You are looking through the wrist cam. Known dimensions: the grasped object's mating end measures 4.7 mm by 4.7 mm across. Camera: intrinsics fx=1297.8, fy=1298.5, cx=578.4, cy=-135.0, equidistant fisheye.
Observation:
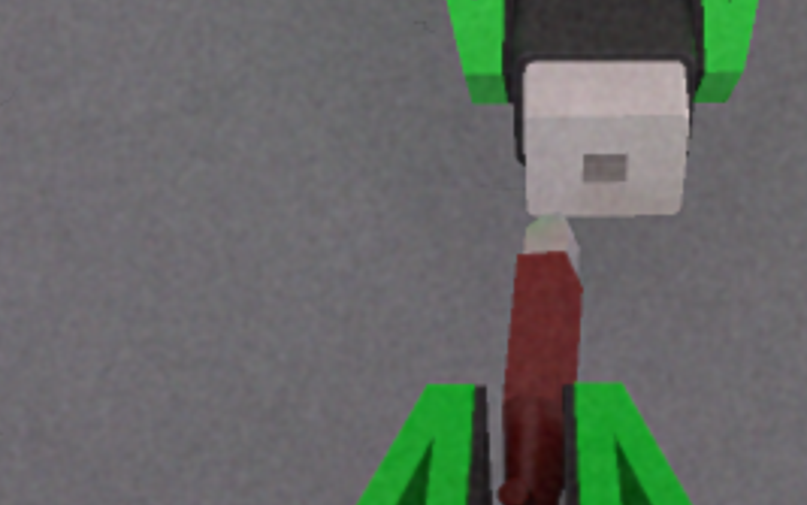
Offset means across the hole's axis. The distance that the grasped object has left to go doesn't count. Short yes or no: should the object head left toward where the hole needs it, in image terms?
No

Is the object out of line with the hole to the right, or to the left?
left

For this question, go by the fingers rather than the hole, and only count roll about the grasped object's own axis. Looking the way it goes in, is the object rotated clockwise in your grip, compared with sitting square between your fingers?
No

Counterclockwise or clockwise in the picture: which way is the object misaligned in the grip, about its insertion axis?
counterclockwise

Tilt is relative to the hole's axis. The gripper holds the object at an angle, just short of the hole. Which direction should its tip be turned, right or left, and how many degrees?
Left, 4 degrees

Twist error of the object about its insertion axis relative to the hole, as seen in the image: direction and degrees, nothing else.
counterclockwise 14°

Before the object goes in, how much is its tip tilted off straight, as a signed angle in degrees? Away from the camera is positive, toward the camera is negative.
-2°

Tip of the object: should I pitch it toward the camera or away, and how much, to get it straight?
Away, 2°
